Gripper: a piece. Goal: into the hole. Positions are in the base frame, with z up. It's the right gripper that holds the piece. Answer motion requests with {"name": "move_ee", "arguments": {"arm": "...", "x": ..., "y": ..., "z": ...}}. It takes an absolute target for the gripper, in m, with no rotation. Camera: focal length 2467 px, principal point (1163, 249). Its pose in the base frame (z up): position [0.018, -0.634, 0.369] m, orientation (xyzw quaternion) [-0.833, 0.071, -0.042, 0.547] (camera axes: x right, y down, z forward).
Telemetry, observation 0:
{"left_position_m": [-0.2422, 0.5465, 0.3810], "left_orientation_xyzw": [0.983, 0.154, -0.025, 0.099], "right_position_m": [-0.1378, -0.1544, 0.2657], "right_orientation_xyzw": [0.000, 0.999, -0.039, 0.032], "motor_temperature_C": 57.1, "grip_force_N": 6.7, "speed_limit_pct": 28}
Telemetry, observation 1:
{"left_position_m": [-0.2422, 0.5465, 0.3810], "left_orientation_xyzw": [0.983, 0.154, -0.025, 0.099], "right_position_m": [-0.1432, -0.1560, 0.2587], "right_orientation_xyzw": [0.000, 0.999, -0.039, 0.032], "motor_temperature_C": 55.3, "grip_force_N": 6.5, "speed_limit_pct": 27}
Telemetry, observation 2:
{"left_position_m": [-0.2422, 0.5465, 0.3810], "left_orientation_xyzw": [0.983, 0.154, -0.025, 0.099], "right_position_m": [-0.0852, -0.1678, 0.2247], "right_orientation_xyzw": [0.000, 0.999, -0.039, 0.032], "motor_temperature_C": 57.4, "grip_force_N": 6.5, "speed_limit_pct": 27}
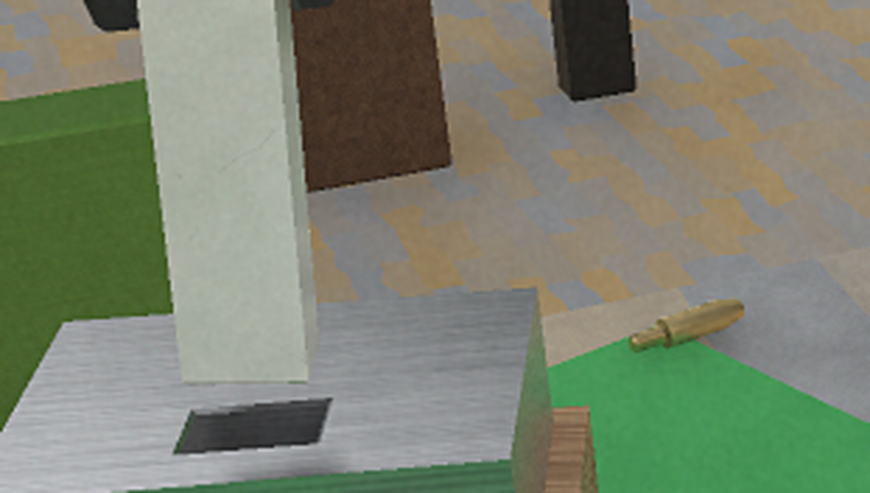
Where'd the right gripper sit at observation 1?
[-0.1432, -0.1560, 0.2587]

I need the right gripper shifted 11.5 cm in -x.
{"name": "move_ee", "arguments": {"arm": "right", "x": -0.2002, "y": -0.1678, "z": 0.2247}}
